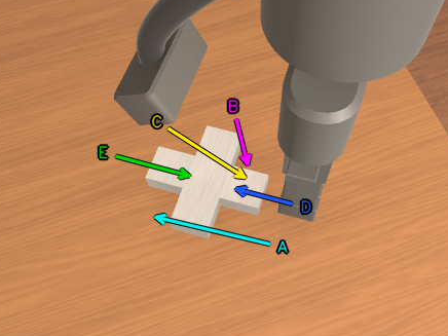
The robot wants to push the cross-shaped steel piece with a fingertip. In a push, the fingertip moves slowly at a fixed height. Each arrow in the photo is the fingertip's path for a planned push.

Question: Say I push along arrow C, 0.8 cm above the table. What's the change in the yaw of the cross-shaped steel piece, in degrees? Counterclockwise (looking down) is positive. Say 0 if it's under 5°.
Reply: -38
